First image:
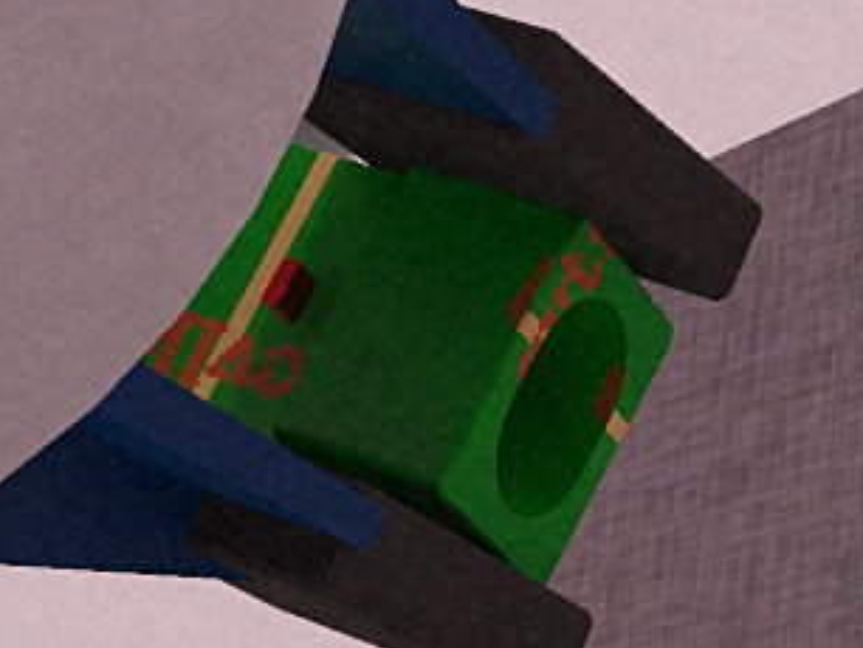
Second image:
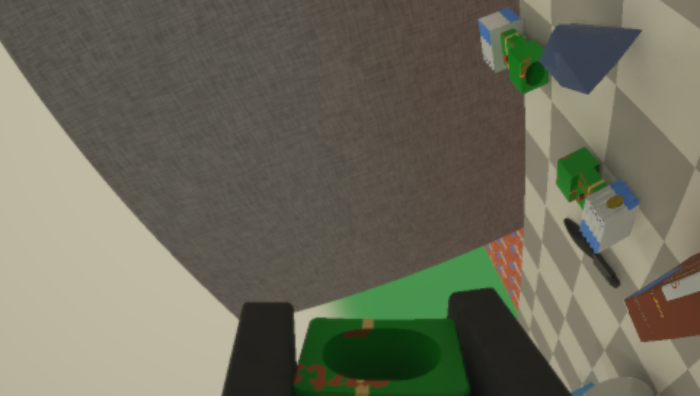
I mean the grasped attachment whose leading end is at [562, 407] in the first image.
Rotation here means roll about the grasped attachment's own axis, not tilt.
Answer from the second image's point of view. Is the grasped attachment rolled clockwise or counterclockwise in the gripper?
clockwise
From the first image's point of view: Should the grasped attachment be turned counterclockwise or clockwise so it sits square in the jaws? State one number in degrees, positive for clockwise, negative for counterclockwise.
-9
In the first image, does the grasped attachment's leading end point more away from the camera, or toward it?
toward
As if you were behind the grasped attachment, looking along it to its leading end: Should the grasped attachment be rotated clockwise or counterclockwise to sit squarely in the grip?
clockwise
